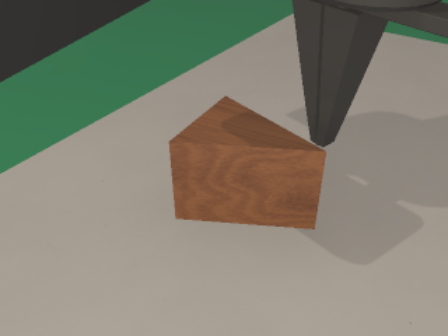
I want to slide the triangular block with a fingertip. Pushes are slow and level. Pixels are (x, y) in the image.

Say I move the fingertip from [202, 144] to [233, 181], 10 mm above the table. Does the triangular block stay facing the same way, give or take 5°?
No
